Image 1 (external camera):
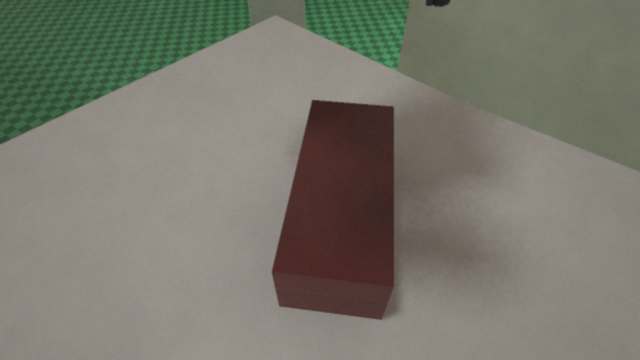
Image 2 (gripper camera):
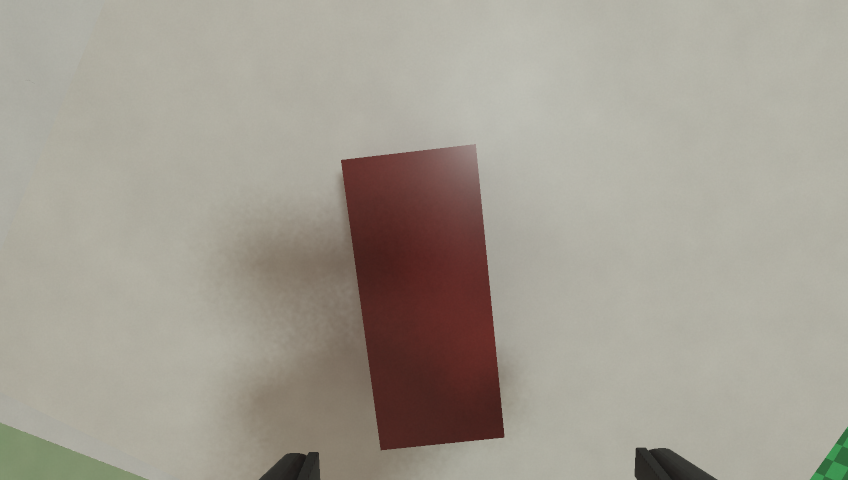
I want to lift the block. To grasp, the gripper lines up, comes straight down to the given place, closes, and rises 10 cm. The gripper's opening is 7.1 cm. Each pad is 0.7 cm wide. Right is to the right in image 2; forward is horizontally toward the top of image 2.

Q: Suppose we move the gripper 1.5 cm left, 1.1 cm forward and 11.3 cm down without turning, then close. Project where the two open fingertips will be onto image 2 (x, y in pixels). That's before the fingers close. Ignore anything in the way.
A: [342, 293] and [494, 290]

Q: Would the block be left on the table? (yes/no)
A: no

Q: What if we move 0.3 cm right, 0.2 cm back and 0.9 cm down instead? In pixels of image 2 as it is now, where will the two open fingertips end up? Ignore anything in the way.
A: [339, 452] and [629, 448]

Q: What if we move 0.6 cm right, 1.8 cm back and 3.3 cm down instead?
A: [367, 453] and [602, 450]

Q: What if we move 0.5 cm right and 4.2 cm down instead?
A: [365, 382] and [589, 379]

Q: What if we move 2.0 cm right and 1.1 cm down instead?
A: [410, 438] and [695, 434]

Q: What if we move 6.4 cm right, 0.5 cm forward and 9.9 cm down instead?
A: [517, 314] and [680, 312]

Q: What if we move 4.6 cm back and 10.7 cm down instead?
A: [375, 415] and [526, 413]

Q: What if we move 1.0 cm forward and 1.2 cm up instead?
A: [304, 456] and [664, 451]
